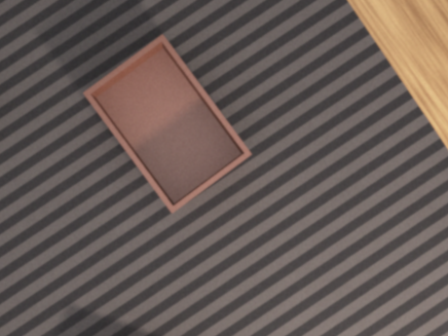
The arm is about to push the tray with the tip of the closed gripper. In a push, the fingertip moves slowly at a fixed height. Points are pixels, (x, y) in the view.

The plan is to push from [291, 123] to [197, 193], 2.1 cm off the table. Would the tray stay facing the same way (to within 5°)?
No.

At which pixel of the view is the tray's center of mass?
[168, 125]

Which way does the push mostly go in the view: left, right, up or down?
left
